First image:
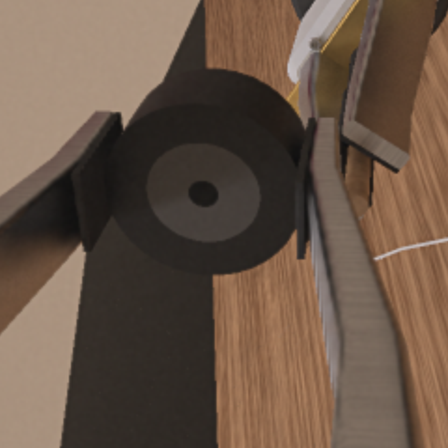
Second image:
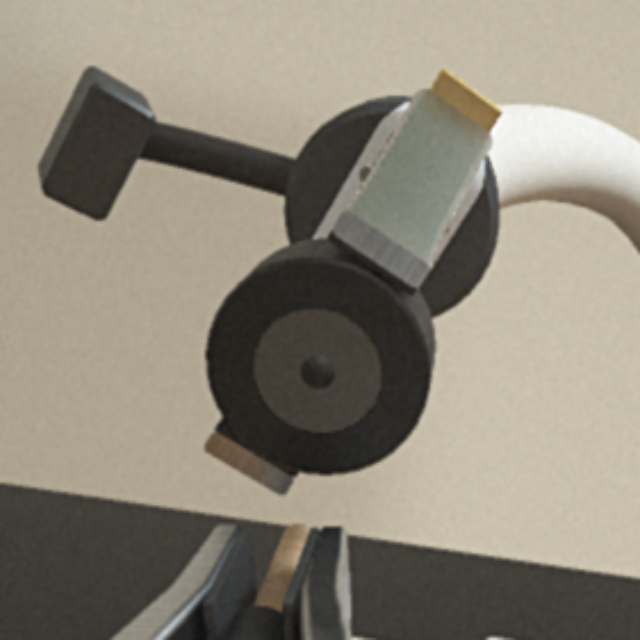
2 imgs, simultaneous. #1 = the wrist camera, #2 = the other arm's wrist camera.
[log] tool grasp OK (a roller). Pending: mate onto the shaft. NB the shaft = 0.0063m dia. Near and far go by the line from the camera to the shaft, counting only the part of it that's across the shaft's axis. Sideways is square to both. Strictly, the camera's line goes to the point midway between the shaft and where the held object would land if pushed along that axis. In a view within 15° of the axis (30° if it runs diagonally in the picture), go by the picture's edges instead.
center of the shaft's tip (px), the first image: [355, 206]
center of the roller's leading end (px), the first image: [220, 150]
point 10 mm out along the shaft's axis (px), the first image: [353, 229]
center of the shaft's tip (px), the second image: [299, 537]
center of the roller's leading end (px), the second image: [317, 372]
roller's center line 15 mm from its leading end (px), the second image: [329, 350]
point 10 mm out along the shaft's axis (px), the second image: [307, 516]
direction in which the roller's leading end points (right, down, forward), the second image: [-0.01, 0.44, -0.90]
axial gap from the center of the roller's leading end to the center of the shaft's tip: 0.2 mm
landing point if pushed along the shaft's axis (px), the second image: [317, 373]
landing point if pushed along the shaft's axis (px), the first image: [220, 150]
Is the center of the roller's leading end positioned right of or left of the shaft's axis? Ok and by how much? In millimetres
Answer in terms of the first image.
left, 34.2 mm
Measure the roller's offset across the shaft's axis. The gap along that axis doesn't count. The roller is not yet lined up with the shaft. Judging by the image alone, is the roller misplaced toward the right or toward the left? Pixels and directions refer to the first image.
Toward the left
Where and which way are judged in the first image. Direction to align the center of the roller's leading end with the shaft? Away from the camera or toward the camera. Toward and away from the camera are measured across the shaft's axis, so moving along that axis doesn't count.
away
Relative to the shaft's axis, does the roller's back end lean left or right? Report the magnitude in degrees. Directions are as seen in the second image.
0°
